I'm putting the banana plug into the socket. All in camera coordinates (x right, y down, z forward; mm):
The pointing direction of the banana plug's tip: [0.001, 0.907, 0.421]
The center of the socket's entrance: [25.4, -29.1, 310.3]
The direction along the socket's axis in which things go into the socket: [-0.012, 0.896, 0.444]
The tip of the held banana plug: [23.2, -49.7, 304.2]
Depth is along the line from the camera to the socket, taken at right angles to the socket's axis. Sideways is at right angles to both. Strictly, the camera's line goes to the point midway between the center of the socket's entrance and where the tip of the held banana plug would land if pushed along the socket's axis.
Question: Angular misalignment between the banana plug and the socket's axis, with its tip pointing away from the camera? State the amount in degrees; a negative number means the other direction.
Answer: -1
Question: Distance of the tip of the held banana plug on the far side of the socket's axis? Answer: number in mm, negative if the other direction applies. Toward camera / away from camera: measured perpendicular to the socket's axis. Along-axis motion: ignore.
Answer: 3.5
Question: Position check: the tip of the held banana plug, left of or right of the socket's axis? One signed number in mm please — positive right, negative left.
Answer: -2.8
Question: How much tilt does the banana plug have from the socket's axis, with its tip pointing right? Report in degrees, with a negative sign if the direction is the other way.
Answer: 1
